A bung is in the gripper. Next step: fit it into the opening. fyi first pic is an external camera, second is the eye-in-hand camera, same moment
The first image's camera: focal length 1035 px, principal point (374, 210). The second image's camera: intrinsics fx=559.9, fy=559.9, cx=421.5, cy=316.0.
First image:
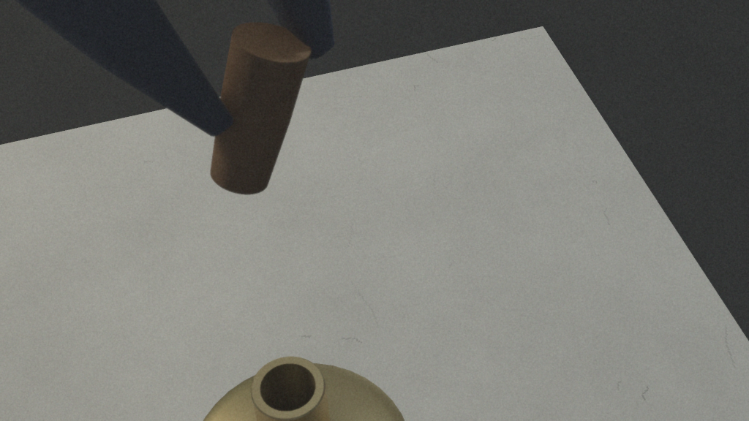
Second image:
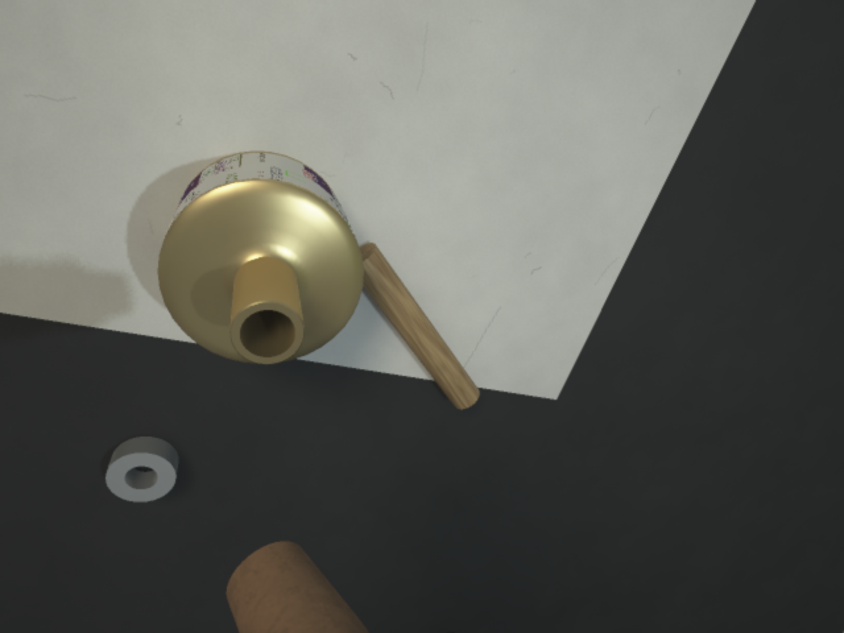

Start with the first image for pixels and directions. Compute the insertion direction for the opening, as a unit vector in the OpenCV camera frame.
[0.04, 0.67, 0.74]

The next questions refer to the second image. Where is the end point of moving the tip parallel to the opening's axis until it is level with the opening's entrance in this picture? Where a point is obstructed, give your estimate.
(262, 328)

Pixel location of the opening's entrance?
(268, 334)

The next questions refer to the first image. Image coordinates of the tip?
(239, 177)

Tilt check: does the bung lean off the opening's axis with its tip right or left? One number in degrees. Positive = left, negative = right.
20

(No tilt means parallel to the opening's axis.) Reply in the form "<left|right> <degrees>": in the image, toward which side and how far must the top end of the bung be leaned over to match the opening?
left 20

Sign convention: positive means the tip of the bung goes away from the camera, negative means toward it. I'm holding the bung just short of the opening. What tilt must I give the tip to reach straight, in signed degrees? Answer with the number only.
9

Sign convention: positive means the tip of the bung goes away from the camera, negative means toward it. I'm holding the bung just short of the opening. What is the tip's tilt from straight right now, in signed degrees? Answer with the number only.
-9

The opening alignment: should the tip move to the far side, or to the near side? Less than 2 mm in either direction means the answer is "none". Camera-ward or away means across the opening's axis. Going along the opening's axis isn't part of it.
none

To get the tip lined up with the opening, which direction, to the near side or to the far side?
Near side

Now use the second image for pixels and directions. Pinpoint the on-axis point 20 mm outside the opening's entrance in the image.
(269, 373)

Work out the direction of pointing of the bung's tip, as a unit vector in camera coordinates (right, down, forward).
[-0.60, -0.37, 0.71]

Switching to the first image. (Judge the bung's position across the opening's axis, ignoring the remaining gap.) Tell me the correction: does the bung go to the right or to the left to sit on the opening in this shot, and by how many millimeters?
To the right, 2.0 millimeters

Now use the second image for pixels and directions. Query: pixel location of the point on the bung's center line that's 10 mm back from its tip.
(296, 626)

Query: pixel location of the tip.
(267, 576)

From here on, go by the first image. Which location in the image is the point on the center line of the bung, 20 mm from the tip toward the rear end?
(258, 95)

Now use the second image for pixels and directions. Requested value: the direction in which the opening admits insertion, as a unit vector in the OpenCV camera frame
[-0.25, -0.45, 0.86]

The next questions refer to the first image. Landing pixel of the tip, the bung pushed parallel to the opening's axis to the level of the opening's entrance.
(279, 384)

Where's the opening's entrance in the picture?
(287, 386)

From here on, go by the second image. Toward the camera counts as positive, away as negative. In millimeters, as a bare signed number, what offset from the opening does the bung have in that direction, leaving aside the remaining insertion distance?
1.9

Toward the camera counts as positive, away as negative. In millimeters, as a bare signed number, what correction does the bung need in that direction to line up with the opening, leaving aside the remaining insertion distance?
-1.9
